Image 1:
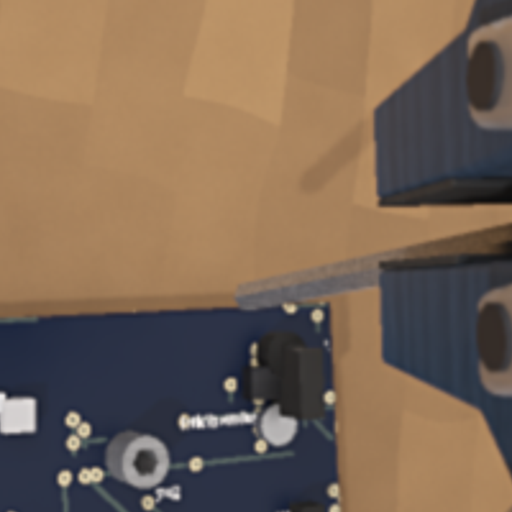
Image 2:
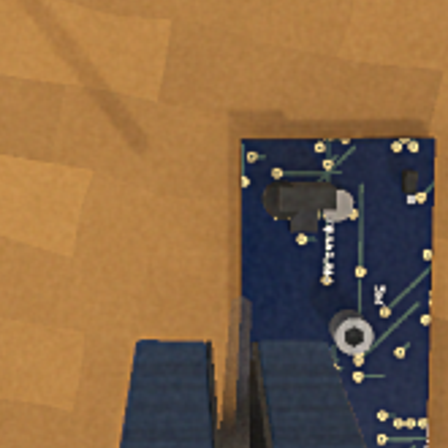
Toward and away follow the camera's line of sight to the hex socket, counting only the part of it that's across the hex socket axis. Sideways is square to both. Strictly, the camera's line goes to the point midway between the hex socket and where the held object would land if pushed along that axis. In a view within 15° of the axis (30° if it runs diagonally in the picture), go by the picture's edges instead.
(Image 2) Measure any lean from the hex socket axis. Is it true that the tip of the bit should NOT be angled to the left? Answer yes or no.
no
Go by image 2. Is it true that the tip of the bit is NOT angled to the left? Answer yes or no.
yes
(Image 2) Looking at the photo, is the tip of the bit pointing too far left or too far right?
It's pointing too far right.
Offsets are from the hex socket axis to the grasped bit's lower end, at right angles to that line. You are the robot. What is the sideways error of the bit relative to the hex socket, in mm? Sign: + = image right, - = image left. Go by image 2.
-16.8 mm
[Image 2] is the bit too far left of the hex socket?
yes
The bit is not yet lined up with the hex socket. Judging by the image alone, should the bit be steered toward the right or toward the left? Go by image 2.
Toward the right
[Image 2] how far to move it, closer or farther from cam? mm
farther, 20.0 mm
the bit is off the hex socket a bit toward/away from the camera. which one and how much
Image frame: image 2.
toward, 20.0 mm
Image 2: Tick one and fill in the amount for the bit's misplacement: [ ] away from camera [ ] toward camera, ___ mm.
Toward camera, 20.0 mm
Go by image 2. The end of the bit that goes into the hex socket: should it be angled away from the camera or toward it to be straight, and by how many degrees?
Toward the camera, 4°
